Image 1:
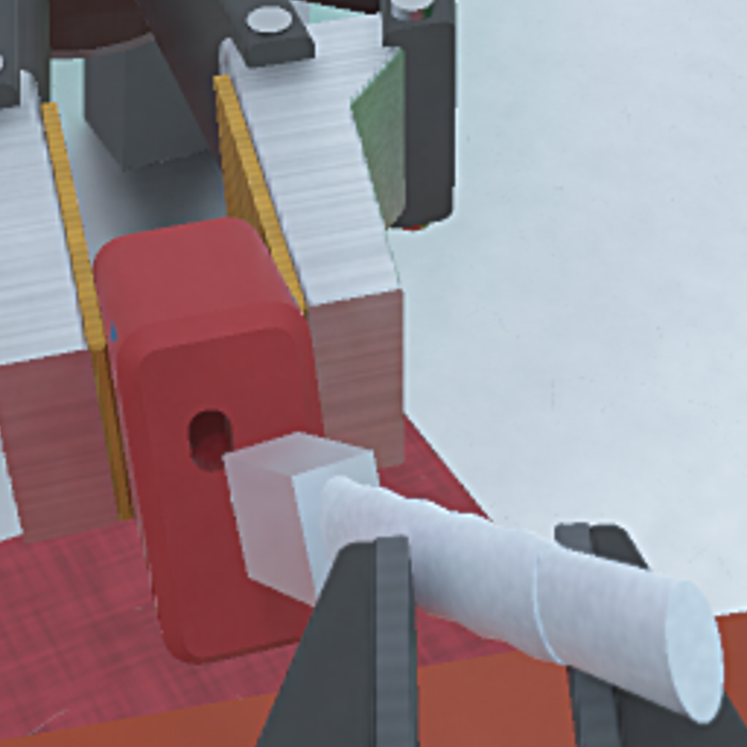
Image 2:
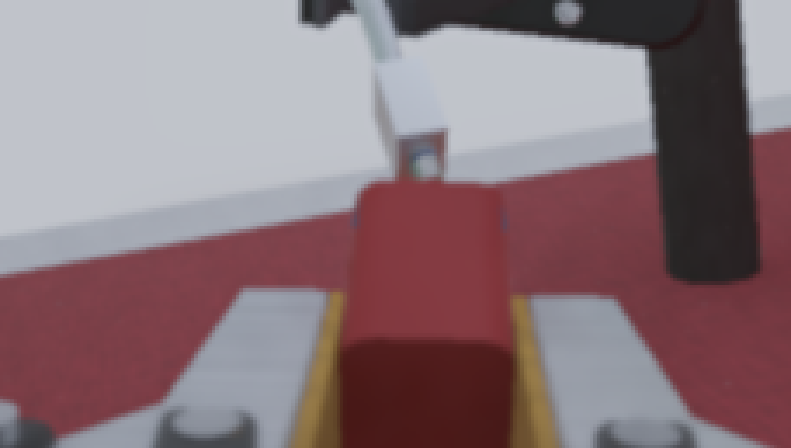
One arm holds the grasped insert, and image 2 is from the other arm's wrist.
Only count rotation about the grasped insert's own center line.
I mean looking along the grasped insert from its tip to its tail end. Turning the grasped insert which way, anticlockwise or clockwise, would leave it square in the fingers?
Anticlockwise
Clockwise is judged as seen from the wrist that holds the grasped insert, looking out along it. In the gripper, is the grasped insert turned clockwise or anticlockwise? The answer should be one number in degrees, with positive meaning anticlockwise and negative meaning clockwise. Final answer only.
8
